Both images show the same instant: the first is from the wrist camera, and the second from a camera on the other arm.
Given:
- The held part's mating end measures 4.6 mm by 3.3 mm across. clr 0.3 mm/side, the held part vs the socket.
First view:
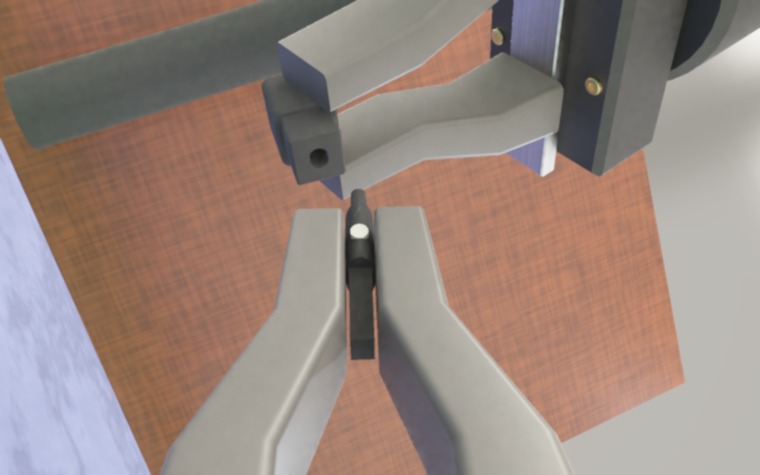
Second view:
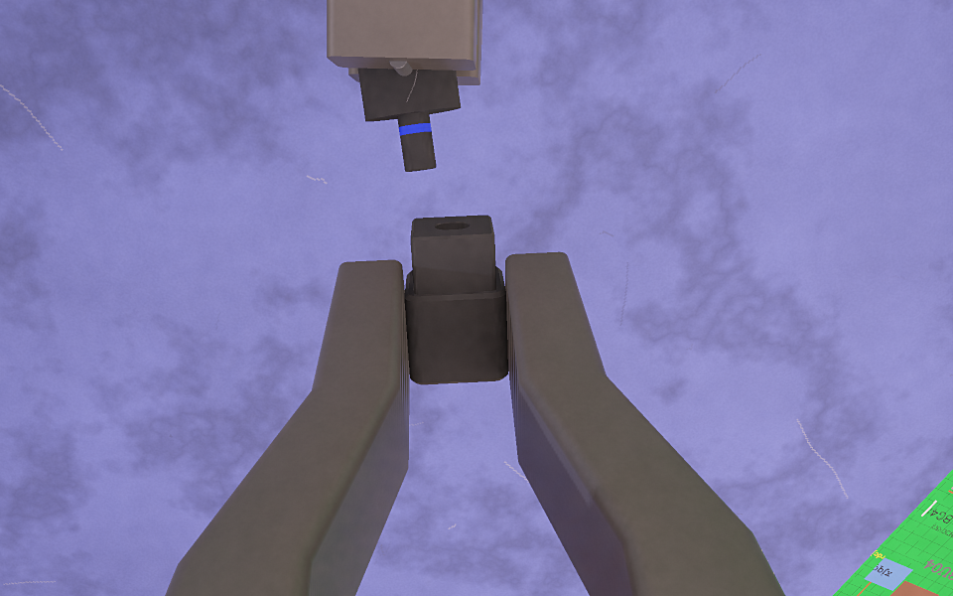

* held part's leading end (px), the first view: (358, 195)
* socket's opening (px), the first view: (318, 158)
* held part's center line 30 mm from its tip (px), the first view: (361, 314)
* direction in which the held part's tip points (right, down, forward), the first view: [-0.04, -0.77, 0.64]
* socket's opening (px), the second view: (452, 225)
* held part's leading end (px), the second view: (420, 169)
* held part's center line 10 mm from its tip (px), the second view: (411, 100)
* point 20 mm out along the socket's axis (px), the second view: (445, 95)
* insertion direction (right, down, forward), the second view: [0.04, 0.93, 0.36]
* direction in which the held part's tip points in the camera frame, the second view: [0.13, 0.99, 0.09]
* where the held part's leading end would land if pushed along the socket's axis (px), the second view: (424, 237)
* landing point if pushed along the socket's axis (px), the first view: (345, 167)

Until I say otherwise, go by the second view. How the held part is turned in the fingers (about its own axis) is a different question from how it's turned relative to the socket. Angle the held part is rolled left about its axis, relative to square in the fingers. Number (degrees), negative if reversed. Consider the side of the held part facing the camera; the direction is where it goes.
0

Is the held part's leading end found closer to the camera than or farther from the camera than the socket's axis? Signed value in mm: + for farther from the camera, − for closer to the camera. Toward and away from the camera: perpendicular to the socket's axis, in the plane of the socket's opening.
-5.5

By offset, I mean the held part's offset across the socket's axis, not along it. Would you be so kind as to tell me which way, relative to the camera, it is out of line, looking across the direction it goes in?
Toward the camera

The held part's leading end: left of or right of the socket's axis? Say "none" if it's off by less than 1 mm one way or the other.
left

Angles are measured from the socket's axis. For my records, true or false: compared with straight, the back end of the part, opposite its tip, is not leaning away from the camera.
False

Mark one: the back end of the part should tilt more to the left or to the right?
right

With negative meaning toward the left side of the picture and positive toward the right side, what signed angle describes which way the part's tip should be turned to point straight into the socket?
-5°

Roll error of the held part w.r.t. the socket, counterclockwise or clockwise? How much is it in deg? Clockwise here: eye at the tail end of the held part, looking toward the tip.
clockwise, 3°

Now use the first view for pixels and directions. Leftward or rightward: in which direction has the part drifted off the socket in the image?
Rightward
